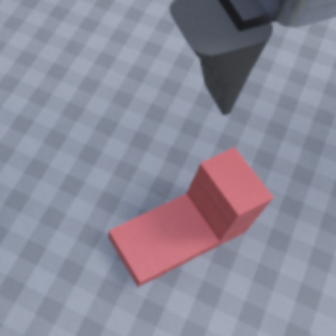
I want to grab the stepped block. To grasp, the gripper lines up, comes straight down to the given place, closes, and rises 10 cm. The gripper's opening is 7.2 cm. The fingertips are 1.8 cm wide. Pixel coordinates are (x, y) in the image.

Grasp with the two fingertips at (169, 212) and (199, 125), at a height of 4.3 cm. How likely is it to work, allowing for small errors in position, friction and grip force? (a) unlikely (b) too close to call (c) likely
a
